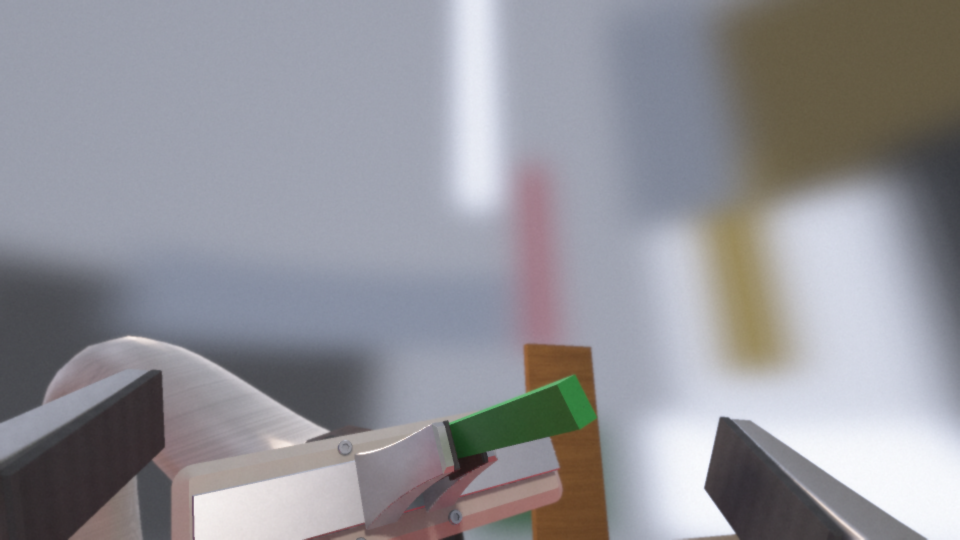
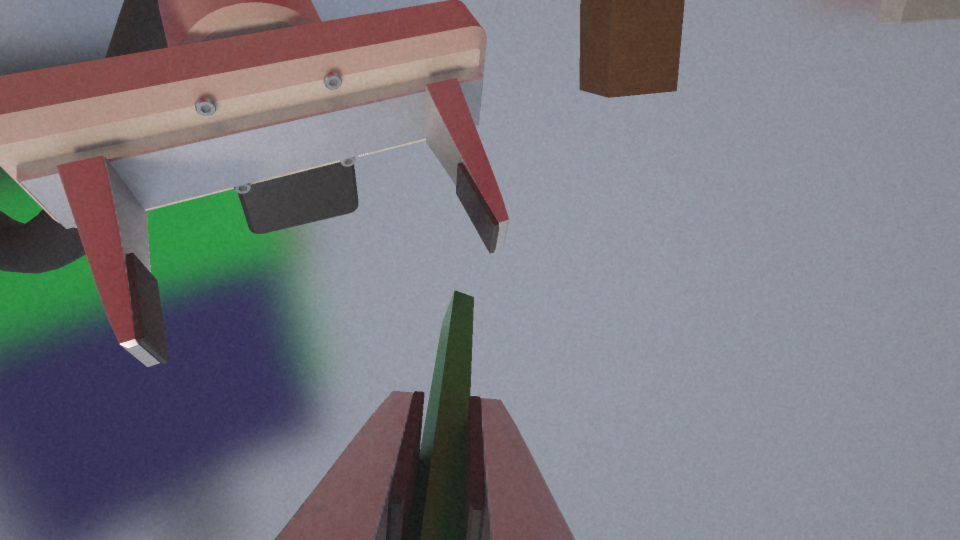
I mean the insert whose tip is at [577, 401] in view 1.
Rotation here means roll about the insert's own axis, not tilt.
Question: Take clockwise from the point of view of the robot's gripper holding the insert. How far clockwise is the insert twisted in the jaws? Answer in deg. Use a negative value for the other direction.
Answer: +15
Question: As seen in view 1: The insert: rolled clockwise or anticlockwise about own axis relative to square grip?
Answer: Anticlockwise
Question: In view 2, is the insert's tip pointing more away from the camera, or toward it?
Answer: Away
